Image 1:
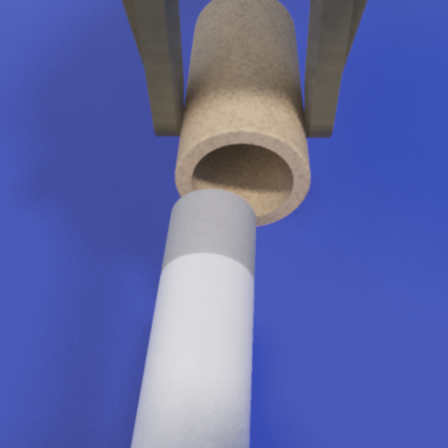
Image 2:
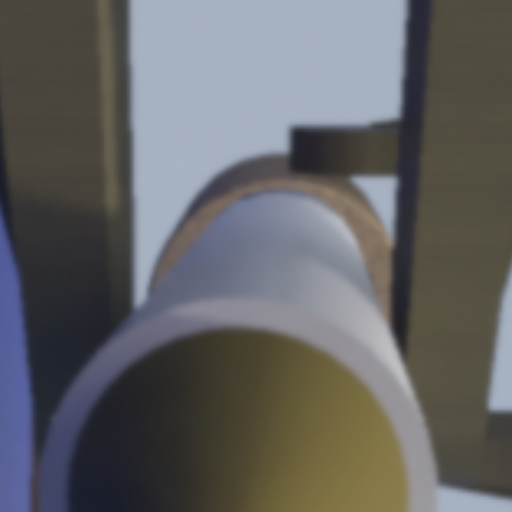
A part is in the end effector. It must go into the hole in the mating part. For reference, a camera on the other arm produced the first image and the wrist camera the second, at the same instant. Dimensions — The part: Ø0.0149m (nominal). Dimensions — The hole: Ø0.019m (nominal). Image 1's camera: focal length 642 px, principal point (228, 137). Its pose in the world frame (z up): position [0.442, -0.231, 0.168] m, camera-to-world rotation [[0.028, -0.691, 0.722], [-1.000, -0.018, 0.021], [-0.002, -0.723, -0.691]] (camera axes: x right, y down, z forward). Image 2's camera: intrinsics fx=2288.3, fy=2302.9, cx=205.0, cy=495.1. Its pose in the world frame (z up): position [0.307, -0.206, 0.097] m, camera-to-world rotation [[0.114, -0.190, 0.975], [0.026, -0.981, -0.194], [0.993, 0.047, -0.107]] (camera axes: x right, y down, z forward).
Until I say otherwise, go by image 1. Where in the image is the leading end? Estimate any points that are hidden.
(214, 215)
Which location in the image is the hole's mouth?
(242, 182)
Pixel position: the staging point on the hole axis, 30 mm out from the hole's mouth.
(240, 320)
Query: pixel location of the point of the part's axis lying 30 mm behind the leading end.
(198, 372)
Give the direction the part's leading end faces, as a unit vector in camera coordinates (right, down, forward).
[0.06, -0.64, 0.77]
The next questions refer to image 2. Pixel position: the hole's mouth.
(278, 314)
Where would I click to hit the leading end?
(278, 271)
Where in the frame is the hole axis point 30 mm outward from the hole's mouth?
(276, 357)
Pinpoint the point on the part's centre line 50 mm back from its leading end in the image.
(269, 320)
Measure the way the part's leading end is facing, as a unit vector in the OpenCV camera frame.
[0.04, -0.16, 0.99]
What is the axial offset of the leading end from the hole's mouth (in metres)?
0.0085 m
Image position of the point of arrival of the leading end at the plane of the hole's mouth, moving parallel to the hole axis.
(279, 262)
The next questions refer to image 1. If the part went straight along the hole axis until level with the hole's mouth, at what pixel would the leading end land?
(216, 182)
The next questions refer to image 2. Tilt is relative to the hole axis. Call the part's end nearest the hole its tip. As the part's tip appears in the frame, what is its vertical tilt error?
Tip tilted down
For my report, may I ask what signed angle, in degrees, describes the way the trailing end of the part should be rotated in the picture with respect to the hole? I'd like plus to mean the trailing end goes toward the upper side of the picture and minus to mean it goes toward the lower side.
-2°
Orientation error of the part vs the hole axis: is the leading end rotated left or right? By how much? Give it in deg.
0°
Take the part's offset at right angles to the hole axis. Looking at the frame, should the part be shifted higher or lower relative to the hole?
Lower
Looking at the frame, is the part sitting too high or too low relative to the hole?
Too high
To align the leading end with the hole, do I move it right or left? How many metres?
left, 0.0001 m
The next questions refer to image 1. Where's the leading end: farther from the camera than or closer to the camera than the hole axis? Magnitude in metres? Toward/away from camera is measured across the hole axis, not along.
farther, 0.0002 m
